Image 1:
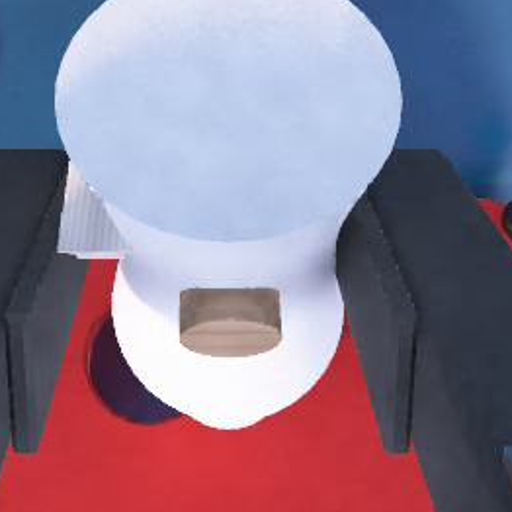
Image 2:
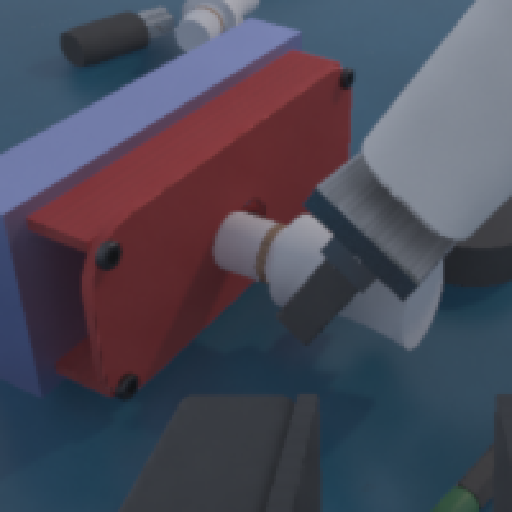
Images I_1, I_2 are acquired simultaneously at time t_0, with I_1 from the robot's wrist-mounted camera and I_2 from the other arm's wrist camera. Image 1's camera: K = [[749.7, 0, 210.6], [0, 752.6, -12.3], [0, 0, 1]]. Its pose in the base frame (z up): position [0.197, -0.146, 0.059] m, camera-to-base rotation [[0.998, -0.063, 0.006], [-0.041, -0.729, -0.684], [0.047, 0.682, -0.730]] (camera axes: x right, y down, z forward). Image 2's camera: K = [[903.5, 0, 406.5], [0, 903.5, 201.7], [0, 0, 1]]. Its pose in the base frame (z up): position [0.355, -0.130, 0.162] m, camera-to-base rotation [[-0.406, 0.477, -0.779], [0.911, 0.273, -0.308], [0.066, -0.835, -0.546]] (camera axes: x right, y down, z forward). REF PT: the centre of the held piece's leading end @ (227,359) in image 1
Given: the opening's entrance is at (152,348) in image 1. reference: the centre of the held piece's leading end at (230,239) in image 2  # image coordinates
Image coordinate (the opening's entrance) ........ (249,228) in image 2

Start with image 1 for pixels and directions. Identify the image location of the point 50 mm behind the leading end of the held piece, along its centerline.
(227,118)
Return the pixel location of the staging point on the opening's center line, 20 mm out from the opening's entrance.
(141,271)
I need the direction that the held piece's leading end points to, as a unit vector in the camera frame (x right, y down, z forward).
[0.02, 0.70, 0.71]
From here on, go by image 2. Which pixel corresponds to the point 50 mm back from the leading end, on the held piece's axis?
(405,295)
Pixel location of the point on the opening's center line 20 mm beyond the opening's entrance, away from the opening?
(313,251)
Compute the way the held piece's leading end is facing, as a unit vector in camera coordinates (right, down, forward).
[-0.90, -0.25, 0.35]
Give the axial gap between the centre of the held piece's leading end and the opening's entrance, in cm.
0.06 cm
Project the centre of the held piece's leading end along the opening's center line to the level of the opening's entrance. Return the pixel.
(228,239)
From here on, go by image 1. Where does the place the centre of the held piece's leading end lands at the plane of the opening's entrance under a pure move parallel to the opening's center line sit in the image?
(227,361)
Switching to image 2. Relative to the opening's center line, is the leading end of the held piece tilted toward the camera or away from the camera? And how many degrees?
away, 1 degree
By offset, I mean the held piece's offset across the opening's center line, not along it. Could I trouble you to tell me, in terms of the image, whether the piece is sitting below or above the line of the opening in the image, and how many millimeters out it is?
Below, 4.5 mm
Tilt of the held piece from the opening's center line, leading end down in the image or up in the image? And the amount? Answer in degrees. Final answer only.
down, 2 degrees
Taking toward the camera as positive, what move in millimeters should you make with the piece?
-8.2 mm
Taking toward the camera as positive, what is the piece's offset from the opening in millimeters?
8.2 mm
